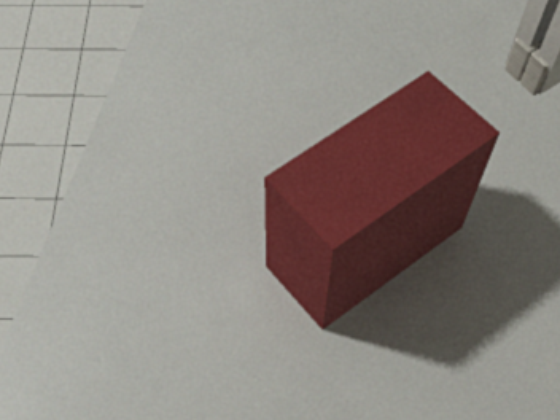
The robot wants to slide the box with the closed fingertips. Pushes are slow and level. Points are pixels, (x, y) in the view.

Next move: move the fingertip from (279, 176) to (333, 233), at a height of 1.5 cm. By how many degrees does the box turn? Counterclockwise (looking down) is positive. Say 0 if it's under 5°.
18
